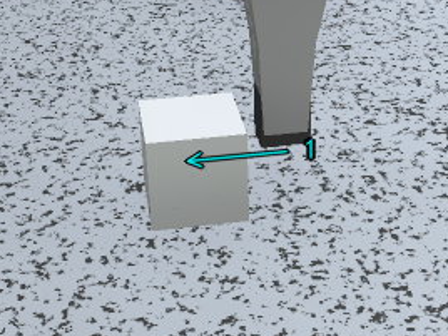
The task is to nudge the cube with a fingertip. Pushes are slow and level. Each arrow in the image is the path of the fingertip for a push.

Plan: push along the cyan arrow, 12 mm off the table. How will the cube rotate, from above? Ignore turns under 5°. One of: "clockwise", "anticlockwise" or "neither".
anticlockwise
